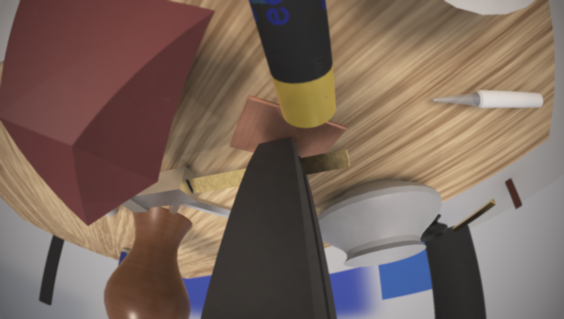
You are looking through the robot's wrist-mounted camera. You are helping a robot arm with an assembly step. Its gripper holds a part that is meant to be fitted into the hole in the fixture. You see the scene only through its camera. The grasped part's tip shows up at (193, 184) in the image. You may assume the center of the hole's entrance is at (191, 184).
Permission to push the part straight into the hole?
Yes. It's lined up and straight, so push it straight in.
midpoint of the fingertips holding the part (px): (282, 152)
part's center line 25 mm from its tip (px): (234, 176)
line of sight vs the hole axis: 52°
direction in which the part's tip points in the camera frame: [-0.95, 0.19, 0.26]
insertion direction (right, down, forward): [-0.95, 0.19, 0.25]
